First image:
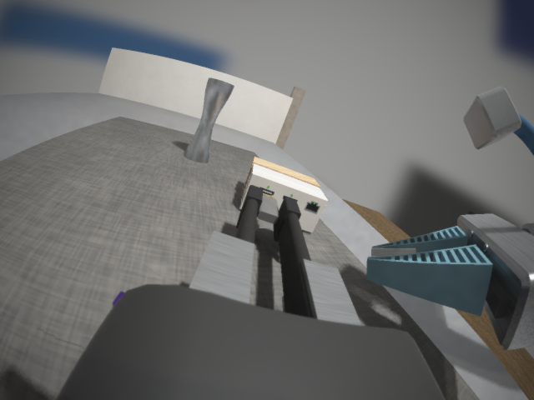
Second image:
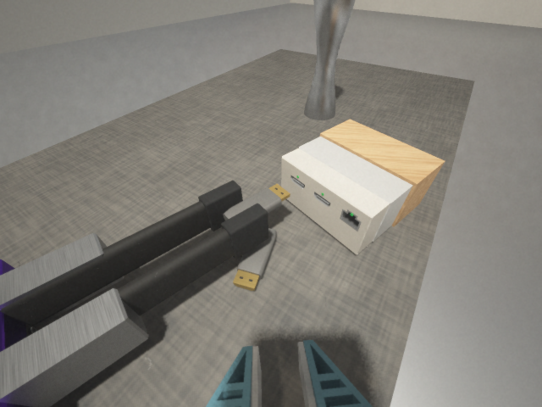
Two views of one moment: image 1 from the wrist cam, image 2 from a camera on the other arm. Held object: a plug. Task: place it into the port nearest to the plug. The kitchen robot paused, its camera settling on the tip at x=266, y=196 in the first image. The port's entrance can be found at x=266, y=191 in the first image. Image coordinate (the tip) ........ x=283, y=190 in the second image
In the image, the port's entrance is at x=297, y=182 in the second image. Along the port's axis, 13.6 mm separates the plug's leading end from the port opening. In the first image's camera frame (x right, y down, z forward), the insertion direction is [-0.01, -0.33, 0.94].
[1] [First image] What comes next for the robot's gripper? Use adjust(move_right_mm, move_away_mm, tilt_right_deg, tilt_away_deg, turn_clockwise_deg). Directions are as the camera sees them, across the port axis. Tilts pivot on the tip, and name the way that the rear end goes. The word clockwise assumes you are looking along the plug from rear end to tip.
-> adjust(-0.1, -0.2, -1, 0, 0)
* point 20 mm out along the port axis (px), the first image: x=266, y=198
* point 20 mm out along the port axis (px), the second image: x=276, y=194
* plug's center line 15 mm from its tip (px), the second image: x=267, y=200
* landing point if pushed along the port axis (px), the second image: x=297, y=182
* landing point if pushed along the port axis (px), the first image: x=266, y=192
